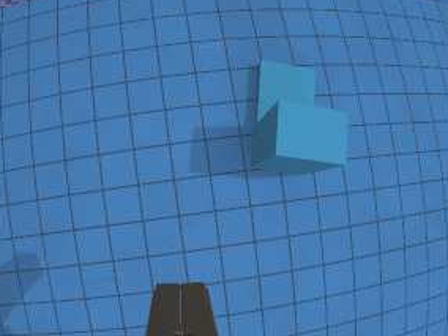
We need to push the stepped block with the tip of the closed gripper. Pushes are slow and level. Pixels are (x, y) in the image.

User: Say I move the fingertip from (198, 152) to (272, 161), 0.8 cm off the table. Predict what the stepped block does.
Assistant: It slides, and turns counterclockwise by about 30° (seen from above).
